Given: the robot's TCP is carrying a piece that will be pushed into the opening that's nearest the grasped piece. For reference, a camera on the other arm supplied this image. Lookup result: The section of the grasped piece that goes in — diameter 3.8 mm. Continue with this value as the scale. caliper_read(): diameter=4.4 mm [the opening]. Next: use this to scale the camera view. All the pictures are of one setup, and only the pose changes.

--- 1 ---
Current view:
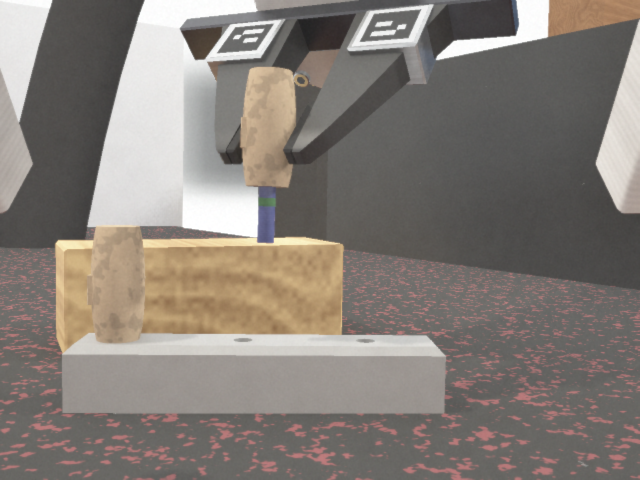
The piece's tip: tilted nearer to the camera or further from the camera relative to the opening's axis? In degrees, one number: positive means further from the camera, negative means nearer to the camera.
-2

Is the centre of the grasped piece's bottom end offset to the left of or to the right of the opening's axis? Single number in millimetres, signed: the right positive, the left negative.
4.7

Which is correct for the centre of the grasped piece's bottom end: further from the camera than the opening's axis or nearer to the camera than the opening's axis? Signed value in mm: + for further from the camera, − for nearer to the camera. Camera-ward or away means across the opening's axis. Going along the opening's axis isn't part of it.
-2.6

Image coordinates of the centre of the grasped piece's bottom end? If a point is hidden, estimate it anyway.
x=265, y=242

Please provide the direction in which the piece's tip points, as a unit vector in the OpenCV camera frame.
[-0.04, 1.00, 0.03]

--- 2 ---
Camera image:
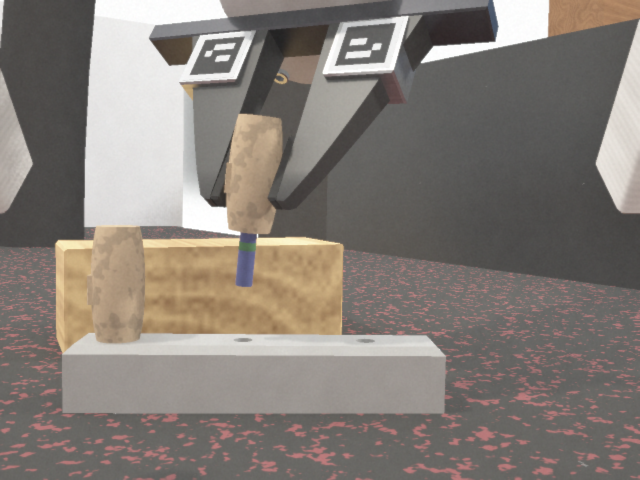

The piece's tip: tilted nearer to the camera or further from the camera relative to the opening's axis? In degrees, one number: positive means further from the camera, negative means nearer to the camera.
3

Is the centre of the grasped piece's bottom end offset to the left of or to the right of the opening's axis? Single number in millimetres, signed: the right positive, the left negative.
0.0

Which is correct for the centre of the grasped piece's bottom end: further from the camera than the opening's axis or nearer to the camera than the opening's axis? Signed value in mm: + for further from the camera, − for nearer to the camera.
-0.2

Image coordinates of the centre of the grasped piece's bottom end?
x=243, y=285

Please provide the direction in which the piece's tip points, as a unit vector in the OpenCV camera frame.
[-0.11, 0.99, 0.11]
